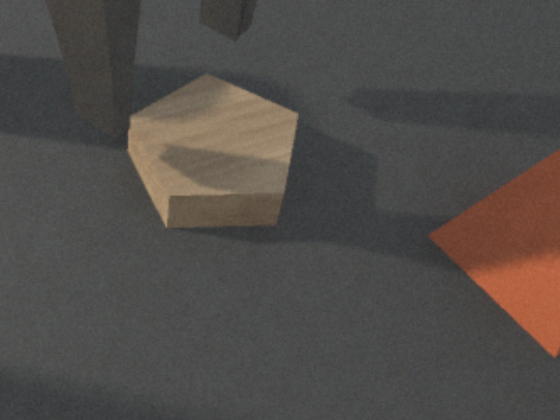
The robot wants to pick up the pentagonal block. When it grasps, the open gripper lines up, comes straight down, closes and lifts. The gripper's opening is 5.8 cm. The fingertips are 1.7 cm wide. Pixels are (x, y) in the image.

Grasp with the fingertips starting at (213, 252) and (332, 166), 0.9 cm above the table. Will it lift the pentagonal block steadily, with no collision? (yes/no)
no
